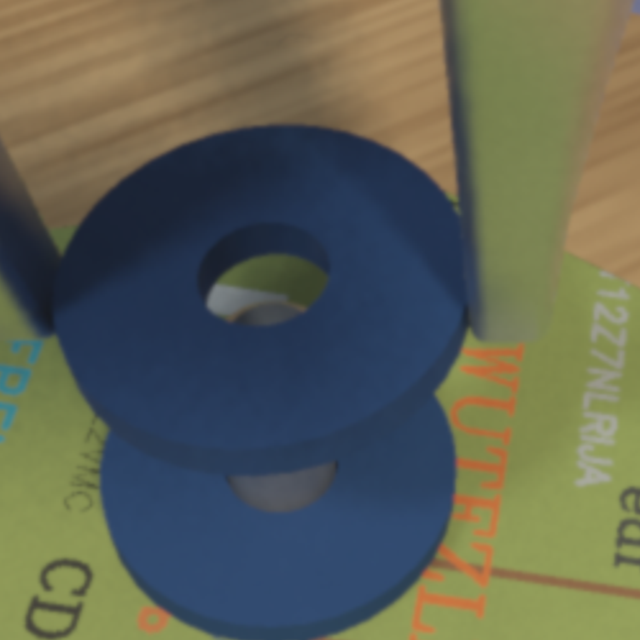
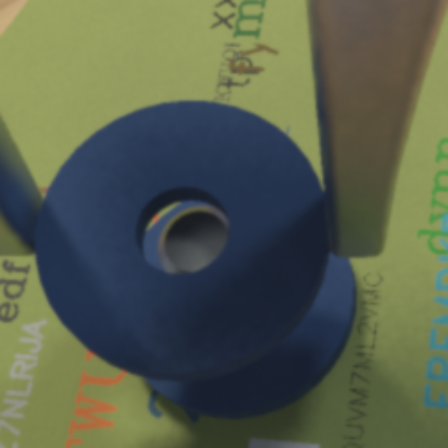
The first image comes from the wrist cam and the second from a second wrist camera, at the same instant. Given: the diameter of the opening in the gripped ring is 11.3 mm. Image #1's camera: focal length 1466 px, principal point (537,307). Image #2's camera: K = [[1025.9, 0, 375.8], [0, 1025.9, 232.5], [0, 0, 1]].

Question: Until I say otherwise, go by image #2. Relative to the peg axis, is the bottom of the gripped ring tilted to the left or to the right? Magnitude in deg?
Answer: left, 6°

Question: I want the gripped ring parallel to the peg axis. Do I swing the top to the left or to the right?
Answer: left

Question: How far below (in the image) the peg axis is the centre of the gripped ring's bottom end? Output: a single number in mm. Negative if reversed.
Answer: 1.6

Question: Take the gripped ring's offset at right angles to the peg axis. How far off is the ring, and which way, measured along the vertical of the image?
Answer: 1.6 mm toward the bottom

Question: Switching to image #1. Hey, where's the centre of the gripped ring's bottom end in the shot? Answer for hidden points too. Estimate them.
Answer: (271,304)

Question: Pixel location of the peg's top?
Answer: (271,341)

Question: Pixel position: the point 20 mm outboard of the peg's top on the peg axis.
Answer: (260,193)

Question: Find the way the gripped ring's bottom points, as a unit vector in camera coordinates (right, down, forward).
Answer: [0.00, 0.61, 0.79]

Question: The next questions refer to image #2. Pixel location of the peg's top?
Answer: (196,240)

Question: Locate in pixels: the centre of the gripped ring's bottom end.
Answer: (188,242)

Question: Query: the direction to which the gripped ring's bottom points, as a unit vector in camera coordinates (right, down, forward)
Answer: [0.00, 0.37, 0.93]

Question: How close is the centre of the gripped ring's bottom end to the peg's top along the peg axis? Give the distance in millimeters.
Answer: 3.3 mm

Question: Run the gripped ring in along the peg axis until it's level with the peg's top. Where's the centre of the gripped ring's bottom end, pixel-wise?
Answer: (195,252)

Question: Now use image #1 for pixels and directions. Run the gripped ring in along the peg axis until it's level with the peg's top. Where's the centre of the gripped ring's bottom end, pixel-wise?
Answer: (272,326)
